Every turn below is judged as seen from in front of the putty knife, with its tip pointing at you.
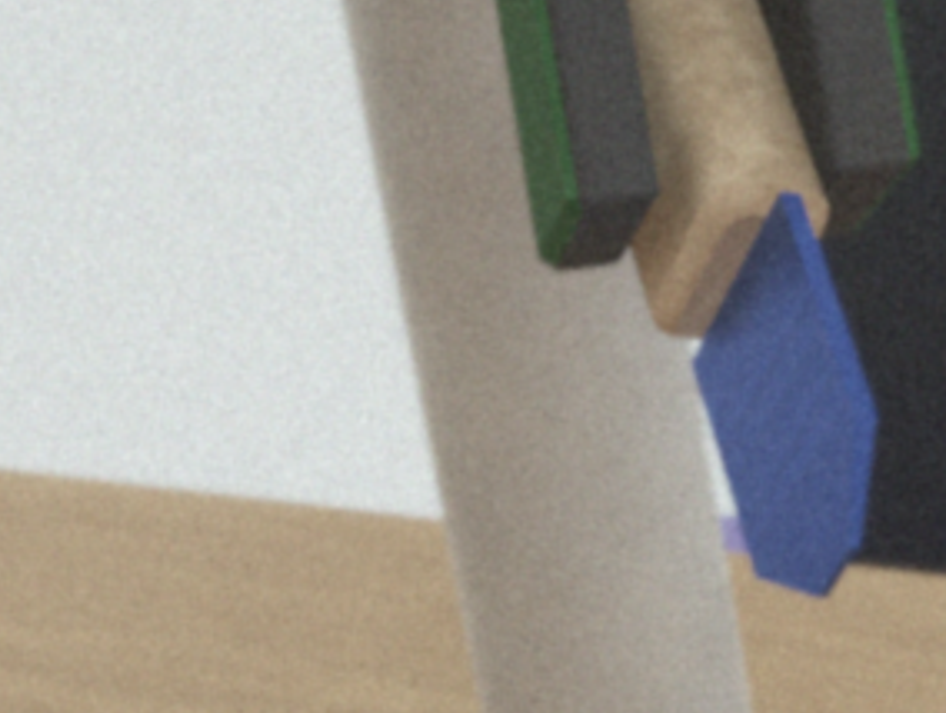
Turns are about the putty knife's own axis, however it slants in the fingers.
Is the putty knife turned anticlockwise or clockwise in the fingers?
clockwise
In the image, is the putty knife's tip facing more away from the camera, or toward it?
toward
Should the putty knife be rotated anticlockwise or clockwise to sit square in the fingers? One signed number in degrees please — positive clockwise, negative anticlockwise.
-18
